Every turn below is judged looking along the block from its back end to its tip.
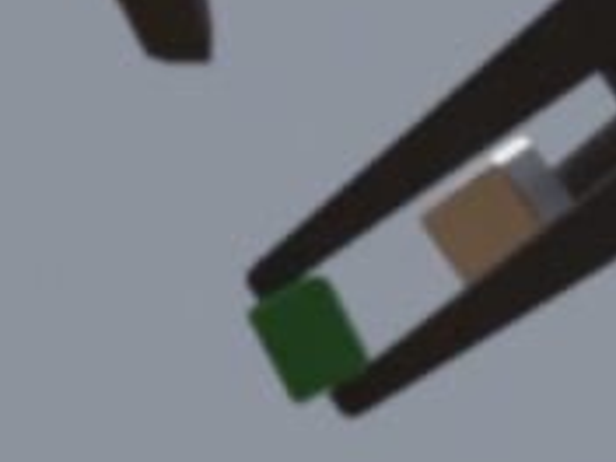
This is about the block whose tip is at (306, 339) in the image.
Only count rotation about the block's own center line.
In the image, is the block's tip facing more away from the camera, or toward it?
toward

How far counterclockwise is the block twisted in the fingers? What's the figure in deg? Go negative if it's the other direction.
8

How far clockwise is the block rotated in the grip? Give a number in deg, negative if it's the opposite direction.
-8
